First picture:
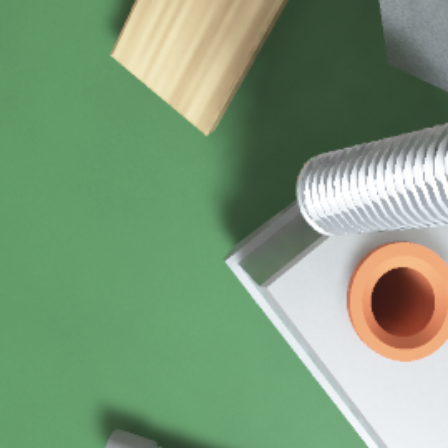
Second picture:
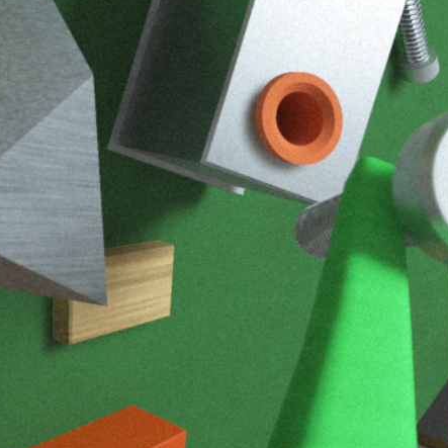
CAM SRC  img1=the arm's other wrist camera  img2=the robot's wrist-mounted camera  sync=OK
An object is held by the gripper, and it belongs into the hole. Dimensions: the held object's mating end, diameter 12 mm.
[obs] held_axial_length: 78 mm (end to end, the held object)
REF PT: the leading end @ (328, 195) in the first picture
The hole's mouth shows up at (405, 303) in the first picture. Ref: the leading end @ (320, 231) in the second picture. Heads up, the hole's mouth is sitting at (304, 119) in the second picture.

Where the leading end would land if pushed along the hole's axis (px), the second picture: (284, 220)
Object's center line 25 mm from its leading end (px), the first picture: (416, 181)
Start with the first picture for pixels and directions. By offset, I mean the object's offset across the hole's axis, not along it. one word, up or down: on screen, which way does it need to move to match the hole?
down
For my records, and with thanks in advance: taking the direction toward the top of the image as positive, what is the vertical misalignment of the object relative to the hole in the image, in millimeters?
+18 mm
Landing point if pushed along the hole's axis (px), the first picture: (313, 195)
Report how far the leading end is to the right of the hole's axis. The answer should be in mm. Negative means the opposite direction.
-16
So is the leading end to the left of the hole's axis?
Yes
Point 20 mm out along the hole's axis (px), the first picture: (432, 316)
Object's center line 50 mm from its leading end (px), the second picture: (405, 207)
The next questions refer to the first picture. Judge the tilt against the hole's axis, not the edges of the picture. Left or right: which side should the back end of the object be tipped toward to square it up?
Left
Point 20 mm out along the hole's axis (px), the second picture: (352, 122)
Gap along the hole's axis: 17 mm
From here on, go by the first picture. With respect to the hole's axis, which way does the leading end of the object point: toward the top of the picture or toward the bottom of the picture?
Down
